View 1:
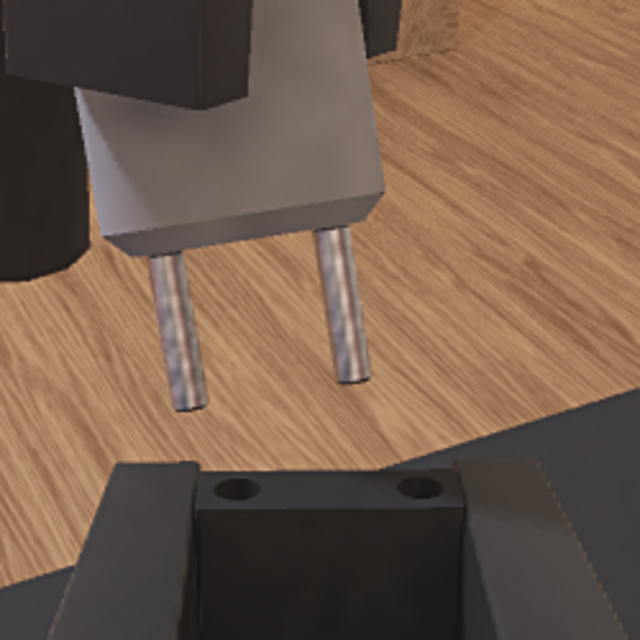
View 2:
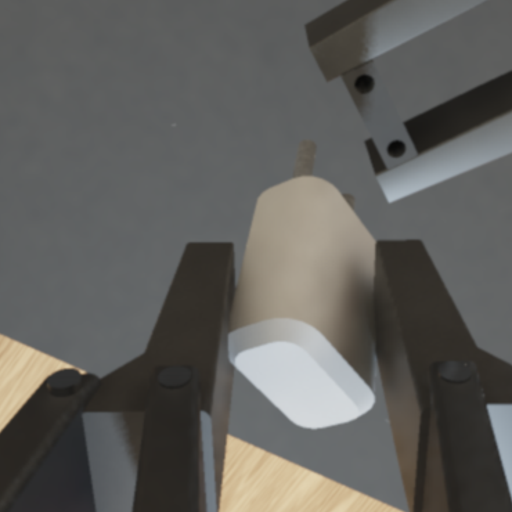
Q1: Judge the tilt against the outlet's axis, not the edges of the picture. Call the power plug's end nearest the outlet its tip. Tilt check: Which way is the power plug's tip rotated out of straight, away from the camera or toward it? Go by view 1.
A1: The tip is rotated 16° toward the camera.

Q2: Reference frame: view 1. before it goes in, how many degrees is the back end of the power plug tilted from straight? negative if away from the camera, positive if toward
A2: -16°

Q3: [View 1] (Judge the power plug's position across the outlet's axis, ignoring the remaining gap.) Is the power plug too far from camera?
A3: Yes

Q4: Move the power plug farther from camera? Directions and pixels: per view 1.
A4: No

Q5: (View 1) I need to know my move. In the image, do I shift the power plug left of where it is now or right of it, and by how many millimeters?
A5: Right of it, 6.0 mm

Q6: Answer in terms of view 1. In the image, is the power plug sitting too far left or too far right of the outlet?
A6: Left

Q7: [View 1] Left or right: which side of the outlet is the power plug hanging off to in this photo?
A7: left

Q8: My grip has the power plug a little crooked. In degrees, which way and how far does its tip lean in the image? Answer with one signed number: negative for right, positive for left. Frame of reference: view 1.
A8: -9°

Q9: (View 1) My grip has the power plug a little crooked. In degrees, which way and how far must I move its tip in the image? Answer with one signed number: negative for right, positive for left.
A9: 9°
